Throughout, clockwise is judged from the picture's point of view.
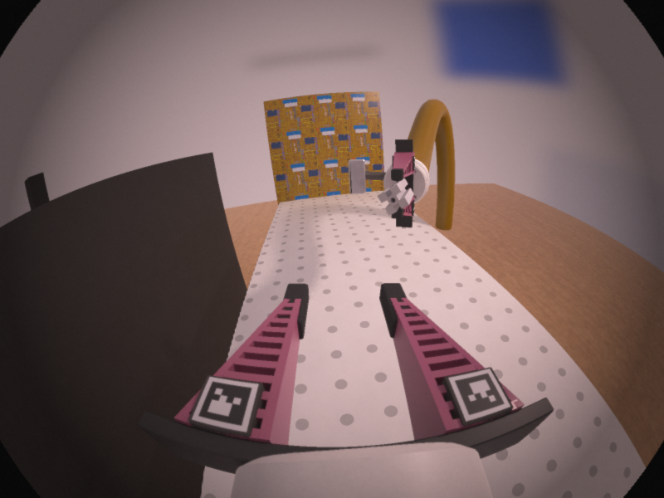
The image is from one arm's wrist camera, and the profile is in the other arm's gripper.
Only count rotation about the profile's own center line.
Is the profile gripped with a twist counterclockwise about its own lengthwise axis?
yes
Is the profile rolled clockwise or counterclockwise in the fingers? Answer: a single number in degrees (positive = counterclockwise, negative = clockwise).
32
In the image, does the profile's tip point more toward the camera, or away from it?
toward
